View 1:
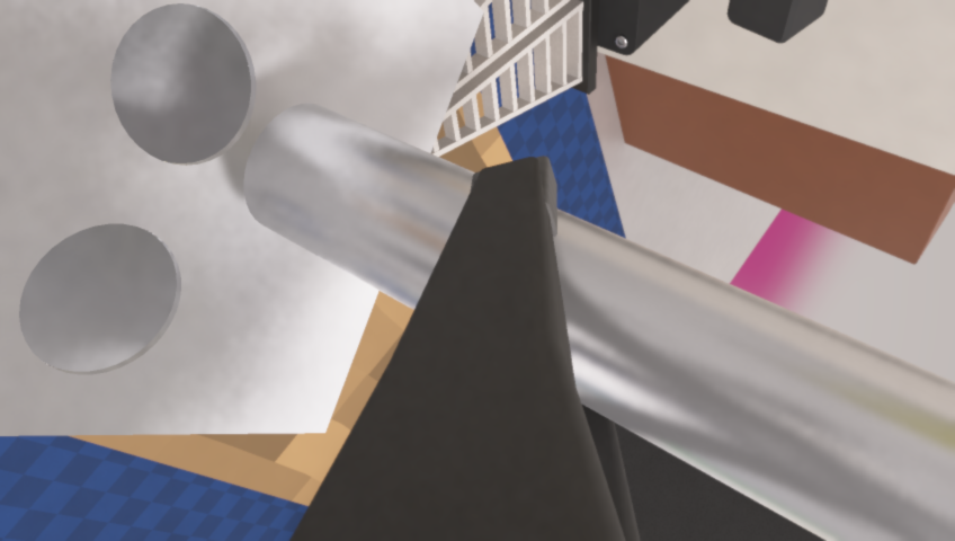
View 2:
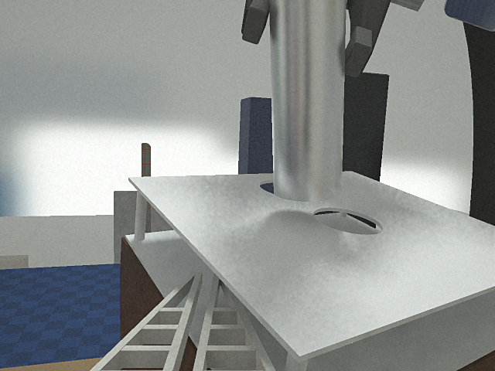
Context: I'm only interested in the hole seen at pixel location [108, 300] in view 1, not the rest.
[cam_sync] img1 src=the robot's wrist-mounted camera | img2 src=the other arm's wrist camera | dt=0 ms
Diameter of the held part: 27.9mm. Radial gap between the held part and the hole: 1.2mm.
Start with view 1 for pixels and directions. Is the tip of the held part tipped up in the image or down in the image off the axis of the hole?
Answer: up
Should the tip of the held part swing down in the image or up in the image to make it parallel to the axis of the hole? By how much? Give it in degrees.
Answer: 5 degrees down
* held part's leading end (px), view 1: (297,168)
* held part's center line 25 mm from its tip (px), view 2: (307,131)
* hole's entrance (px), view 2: (287,188)
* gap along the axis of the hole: 12.3 mm
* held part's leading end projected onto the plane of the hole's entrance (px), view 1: (260,156)
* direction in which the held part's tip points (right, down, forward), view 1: [-0.82, -0.41, 0.39]
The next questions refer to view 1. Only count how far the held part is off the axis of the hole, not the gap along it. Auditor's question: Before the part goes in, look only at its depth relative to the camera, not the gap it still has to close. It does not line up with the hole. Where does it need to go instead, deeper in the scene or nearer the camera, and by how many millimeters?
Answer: Nearer the camera, 17.2 mm
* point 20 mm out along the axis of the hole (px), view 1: (166,335)
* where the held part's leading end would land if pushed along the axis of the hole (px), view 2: (301,218)
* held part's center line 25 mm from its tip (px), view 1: (388,213)
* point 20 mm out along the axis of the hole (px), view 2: (293,151)
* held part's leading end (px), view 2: (307,191)
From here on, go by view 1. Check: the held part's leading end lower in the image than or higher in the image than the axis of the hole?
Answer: higher
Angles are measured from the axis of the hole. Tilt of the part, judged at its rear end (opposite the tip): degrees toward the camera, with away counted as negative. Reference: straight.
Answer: -9°
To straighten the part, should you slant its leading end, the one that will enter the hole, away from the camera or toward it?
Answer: away
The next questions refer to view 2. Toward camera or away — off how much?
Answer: 41.8 mm toward the camera.
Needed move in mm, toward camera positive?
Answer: -41.8 mm
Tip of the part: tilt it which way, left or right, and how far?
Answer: 10° to the left
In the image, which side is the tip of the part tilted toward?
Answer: Right
